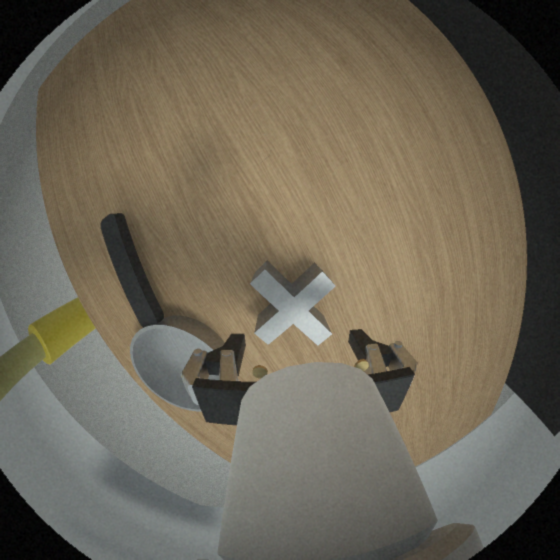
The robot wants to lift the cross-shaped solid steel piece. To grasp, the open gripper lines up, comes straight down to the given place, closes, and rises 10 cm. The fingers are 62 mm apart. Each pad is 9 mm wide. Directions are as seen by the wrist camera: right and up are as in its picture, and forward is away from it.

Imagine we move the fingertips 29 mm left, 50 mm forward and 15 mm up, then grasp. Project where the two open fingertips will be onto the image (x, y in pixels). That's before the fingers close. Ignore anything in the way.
[220, 303] and [295, 302]

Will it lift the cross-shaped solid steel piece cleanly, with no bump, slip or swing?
No
